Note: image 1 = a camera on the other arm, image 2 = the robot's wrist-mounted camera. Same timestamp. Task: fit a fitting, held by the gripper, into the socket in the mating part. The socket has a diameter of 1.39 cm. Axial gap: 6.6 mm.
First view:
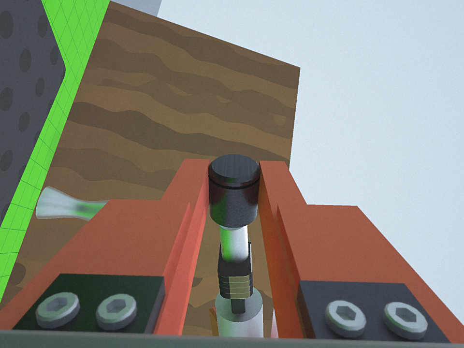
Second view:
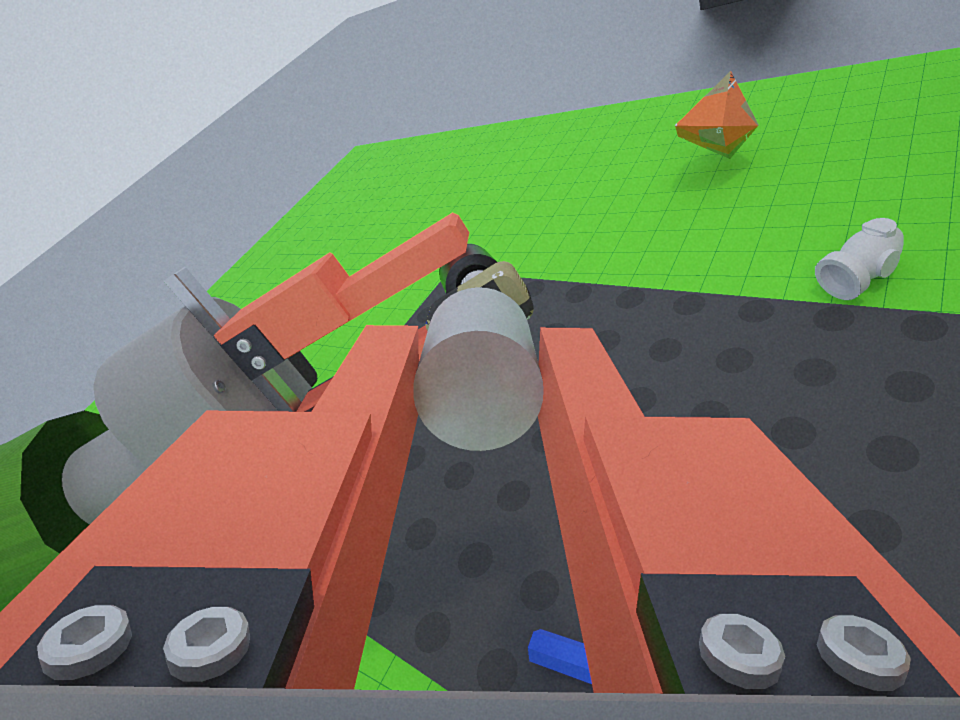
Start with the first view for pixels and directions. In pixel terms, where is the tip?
(232, 222)

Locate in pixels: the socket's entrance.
(233, 211)

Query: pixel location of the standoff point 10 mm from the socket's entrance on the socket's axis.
(232, 227)

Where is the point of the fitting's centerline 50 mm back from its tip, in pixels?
(238, 300)

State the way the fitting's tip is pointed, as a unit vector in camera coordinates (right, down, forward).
[-0.06, -0.91, -0.42]

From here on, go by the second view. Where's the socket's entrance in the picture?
(476, 285)

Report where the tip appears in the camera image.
(479, 289)

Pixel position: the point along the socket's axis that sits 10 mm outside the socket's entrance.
(481, 292)

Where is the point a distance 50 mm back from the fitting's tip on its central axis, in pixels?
(479, 337)

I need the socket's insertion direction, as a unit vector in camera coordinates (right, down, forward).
[-0.16, -0.34, 0.93]

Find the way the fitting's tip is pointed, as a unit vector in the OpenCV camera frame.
[0.00, -0.35, 0.94]

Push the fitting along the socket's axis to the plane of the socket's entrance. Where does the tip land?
(476, 285)

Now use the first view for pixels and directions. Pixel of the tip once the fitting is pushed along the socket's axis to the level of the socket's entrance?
(233, 211)

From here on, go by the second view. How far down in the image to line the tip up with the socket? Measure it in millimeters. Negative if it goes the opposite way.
0.0

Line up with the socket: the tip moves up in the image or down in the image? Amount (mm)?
0.0 mm

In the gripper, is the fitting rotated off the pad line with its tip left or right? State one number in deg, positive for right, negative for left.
0.0

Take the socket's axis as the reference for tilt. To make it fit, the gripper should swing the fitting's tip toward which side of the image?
Left

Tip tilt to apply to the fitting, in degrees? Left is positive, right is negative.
+9.3°

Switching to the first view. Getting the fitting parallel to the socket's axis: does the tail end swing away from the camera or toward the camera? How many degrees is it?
Away, 7.9°
